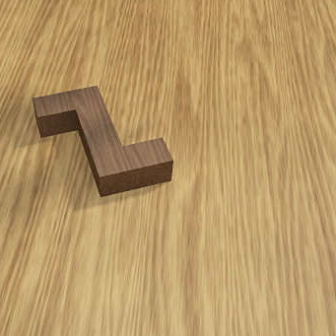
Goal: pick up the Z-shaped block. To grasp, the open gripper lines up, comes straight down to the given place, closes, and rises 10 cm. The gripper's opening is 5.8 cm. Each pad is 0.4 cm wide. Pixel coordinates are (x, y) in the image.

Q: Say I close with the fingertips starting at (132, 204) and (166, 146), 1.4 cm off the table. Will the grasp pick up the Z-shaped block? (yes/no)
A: no
